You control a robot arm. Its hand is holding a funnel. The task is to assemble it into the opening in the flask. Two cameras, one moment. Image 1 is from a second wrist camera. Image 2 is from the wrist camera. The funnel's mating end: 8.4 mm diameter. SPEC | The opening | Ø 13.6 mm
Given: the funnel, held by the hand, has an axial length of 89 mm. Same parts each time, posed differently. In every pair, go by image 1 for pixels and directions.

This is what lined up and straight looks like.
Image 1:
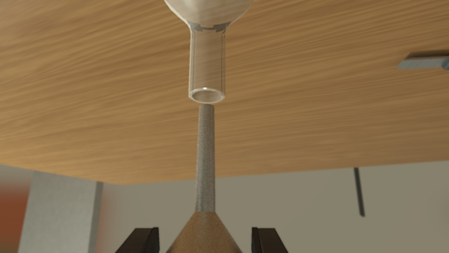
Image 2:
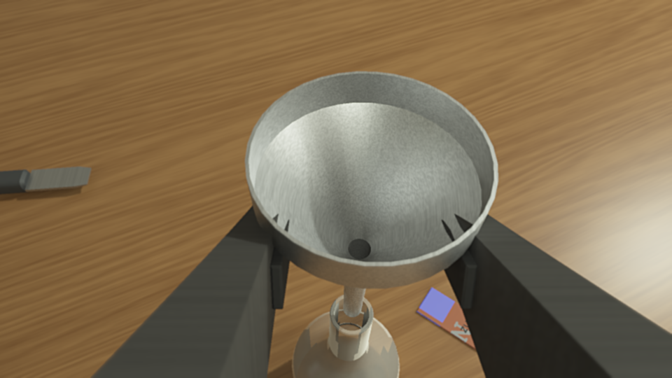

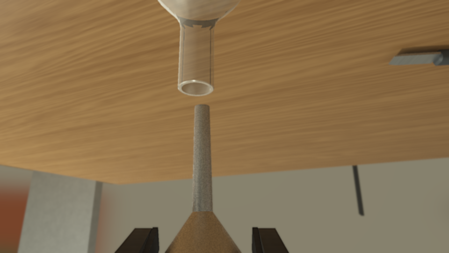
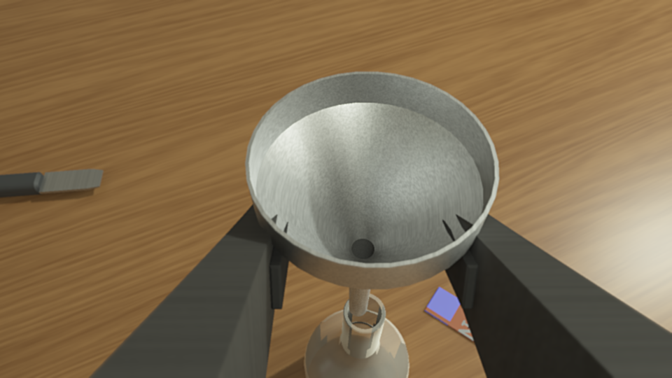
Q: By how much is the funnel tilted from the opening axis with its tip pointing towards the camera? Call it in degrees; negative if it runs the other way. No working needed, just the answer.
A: 0
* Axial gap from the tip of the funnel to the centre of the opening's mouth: 9.9 mm

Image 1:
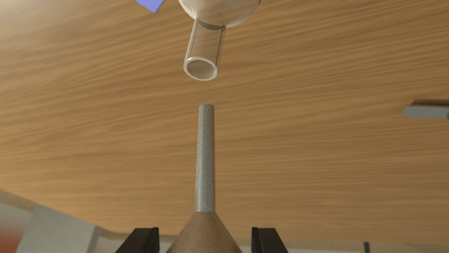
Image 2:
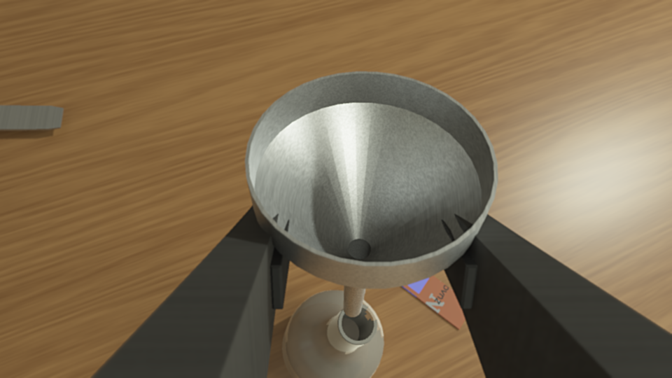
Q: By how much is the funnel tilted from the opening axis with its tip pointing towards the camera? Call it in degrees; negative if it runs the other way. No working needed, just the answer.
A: 11
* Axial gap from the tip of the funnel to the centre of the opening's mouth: 18.5 mm

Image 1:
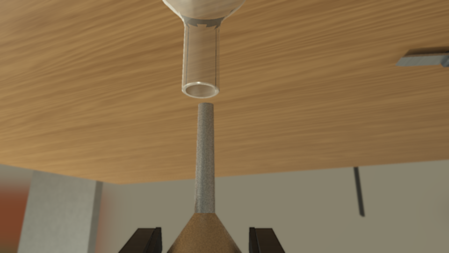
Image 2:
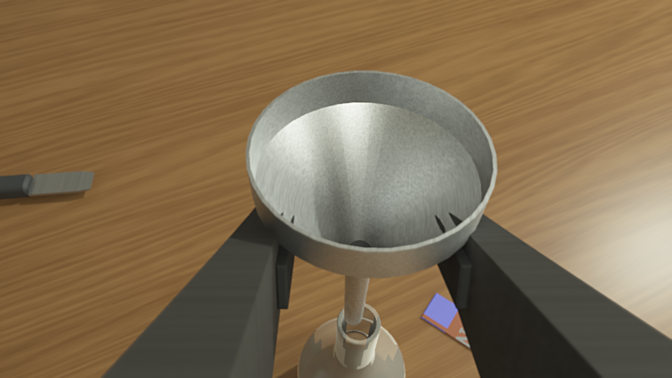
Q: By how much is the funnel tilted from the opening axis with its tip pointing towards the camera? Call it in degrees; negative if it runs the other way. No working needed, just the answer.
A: 3
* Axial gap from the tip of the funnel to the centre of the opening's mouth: 6.7 mm
